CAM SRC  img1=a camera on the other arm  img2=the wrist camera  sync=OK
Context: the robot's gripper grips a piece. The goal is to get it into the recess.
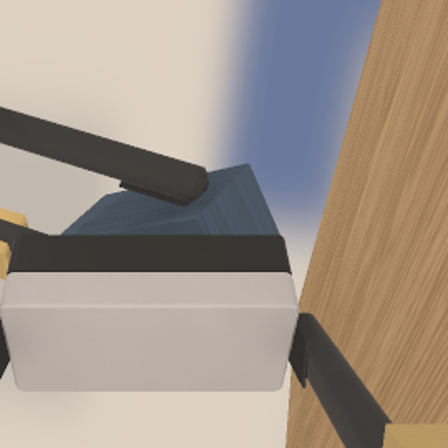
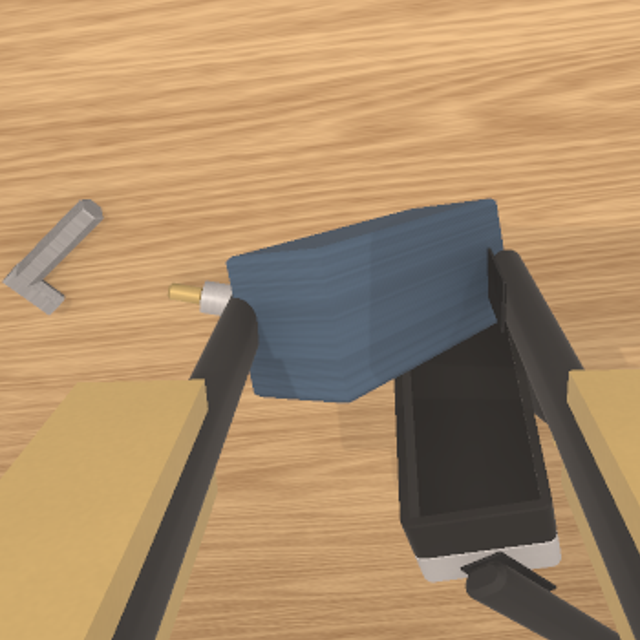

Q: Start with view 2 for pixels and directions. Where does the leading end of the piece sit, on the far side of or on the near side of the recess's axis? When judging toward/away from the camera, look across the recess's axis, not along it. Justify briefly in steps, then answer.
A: View 2: leading end at (396, 352), recess at (459, 387)
View 1: leading end at (138, 263), recess at (149, 280)
Let g be the gap along the axis, d the offset away from view 2's camera, and s the offset to the right in view 2
s ≈ -10.6 mm
In view 2 it looks 9.9 mm out along the axis: 0.63 g + 0.77 d + 0.04 s = 9.9
In view 1 it looks -3.0 mm across the axis (right is positive): 0.99 d + 0.16 s = -3.0
Solving: g = 18.0 mm, d = -1.3 mm
=> near side
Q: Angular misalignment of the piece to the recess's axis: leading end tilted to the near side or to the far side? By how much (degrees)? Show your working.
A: If it were straight, the piece would be seen about 43° from end-on
It's seen about 76° from end-on
Its rear end leans 76 - 43 = 33° to the far side, so its leading end points to the near side
=> 33 deg to the near side
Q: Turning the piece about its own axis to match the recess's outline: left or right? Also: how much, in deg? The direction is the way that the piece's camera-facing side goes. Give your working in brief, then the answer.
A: Across its leading end, its midline runs from (356, 351) to (440, 353)
Matched to the recess, that would run from (345, 360) to (449, 344)
So it's rolled about 32° left
=> 32 deg right
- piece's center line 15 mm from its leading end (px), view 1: (167, 233)
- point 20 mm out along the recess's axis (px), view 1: (149, 229)
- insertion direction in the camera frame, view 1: [0.00, 0.73, -0.68]
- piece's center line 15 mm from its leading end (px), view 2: (383, 280)
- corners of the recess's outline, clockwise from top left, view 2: (398, 303), (499, 284), (541, 499), (409, 518)
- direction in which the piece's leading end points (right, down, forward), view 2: [0.18, 0.97, 0.16]
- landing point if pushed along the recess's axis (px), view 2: (414, 405)
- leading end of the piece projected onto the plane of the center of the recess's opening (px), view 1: (137, 309)
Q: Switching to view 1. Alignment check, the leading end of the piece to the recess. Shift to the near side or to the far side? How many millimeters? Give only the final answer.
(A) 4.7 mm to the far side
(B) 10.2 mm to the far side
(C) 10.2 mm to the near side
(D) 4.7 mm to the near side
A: C
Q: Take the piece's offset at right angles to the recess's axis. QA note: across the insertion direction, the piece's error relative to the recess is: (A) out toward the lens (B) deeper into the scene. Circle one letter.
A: B
